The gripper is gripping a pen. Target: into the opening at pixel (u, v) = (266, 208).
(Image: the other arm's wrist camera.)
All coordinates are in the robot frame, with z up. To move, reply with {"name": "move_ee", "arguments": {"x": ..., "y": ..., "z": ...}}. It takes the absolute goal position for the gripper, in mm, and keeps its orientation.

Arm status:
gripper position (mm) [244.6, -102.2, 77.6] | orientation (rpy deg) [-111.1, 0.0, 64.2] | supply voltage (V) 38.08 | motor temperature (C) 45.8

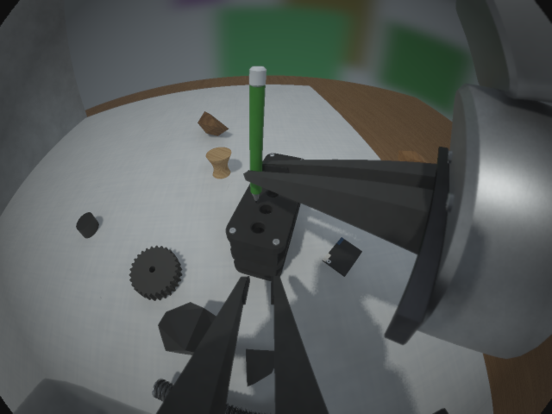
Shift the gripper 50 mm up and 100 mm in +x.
{"name": "move_ee", "arguments": {"x": 344.6, "y": -102.2, "z": 127.6}}
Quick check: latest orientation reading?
[-111.1, 0.0, 64.2]
